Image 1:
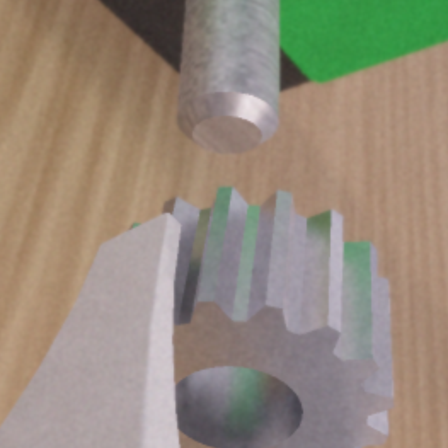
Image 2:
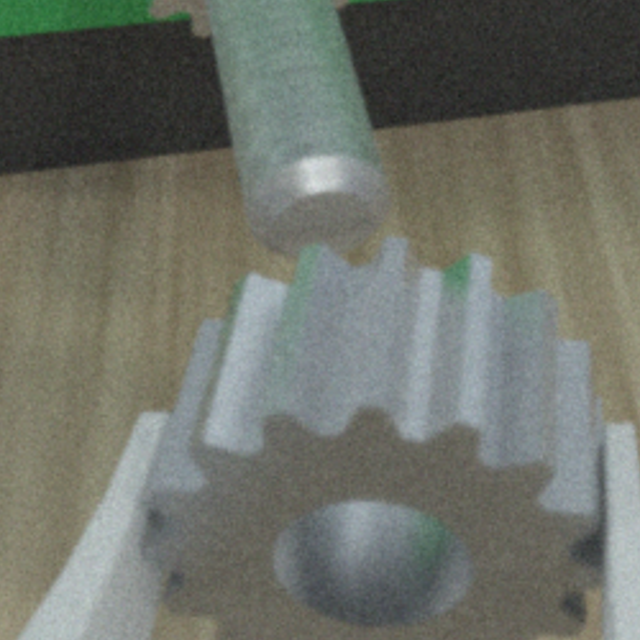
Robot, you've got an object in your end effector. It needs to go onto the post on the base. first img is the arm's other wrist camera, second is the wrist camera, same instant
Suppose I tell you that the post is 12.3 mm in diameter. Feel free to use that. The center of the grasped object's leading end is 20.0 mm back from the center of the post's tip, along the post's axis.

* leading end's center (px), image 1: (249, 292)

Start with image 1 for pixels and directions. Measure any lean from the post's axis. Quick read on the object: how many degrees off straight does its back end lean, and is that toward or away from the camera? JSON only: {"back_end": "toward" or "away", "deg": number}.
{"back_end": "toward", "deg": 18}

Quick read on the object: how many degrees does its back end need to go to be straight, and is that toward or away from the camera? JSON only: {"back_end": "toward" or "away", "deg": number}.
{"back_end": "away", "deg": 18}
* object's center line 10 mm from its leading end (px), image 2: (381, 504)
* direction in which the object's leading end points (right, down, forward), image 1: [0.03, -0.58, 0.82]
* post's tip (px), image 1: (227, 135)
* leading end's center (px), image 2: (396, 393)

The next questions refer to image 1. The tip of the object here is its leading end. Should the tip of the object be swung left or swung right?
It should be swung left.
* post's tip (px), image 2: (323, 225)

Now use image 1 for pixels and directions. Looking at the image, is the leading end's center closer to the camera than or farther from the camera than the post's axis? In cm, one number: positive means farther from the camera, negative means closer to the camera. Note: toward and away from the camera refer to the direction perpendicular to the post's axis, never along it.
0.0

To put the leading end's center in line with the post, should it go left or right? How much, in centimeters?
0.3 cm left

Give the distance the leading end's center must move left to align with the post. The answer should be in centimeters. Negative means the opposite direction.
+0.3
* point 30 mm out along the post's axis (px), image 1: (216, 383)
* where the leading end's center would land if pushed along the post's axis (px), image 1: (252, 137)
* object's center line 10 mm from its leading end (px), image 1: (240, 367)
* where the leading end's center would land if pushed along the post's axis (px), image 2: (345, 202)

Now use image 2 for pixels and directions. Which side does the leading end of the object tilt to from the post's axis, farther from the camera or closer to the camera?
farther
